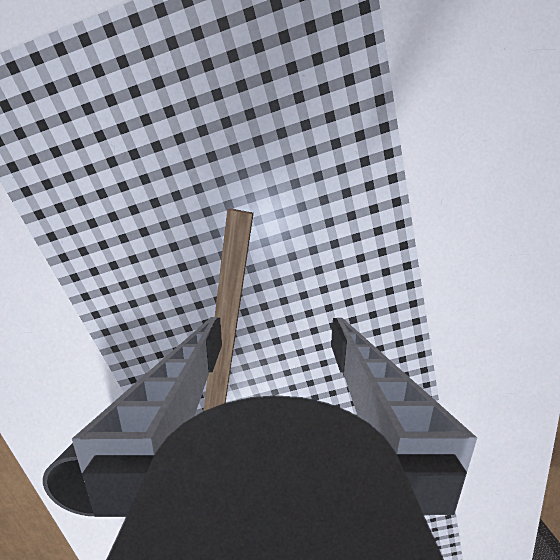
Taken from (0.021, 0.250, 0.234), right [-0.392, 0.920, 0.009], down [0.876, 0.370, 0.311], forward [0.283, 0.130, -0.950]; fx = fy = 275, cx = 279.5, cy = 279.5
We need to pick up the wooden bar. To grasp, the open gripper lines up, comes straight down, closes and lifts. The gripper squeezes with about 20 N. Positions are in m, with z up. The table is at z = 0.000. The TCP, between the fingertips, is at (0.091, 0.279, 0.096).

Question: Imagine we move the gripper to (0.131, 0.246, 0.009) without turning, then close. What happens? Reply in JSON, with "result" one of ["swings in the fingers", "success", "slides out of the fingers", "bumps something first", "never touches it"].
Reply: {"result": "success"}
